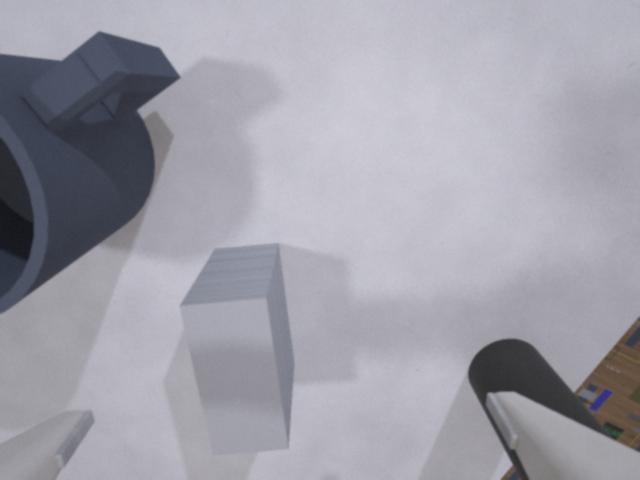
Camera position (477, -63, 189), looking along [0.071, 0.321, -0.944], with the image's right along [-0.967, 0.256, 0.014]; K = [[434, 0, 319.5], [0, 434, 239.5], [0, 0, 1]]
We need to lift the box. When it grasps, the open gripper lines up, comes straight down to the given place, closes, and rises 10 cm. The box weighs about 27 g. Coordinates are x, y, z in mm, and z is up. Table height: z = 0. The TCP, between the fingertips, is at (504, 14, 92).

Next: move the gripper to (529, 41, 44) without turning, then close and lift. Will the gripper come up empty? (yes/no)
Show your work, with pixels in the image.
Open fingertips: (122, 395) and (389, 383)
Their height above the table: 44 mm
Way in: clear.
The fingers overlap it by 12 mm from their tips.
Width at the pads: 29 mm
Once gripped, the pads press on it about 5° from head-on.
Weight: about 27 g
Center of mass: (248, 340), 13 mm horizontally from the middle of where it's gripped
The pads can hold that.
Answer: no

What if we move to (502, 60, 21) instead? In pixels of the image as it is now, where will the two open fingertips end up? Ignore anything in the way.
(212, 382) and (445, 372)

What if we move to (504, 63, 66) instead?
(184, 469) and (477, 457)
